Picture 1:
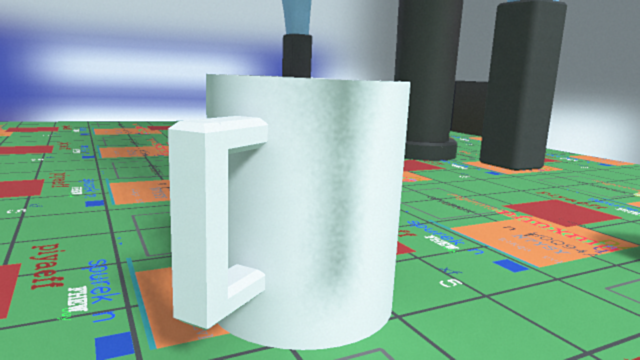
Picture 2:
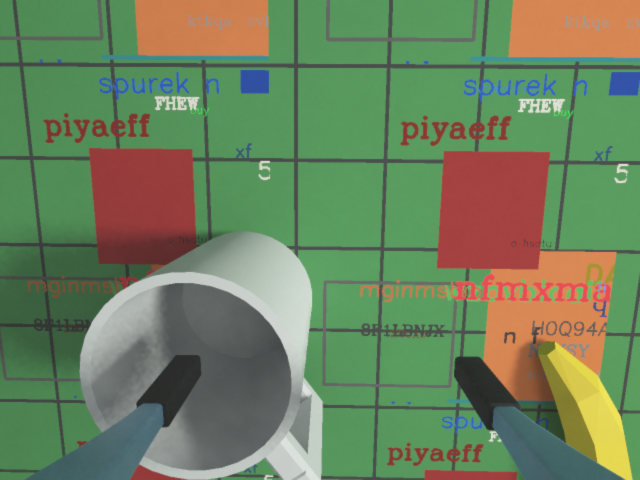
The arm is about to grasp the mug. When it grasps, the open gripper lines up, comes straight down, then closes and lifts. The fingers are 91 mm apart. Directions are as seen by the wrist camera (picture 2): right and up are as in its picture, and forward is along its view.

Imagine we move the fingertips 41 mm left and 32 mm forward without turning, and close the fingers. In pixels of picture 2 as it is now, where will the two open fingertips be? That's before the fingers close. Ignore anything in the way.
(130, 343) and (336, 344)

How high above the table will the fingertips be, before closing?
42 mm

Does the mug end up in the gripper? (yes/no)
yes
